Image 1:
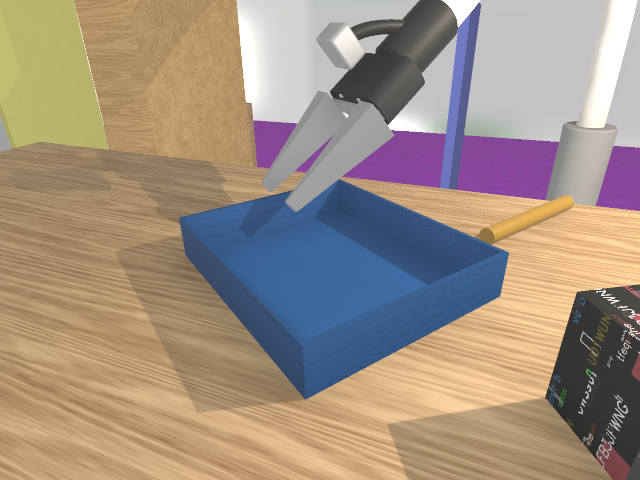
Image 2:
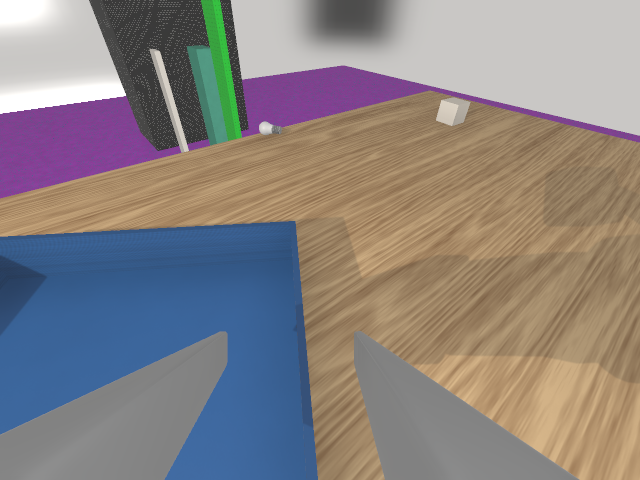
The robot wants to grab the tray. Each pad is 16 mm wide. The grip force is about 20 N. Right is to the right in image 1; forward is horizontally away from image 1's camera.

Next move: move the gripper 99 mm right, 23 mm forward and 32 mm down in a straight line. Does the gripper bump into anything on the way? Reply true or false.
true
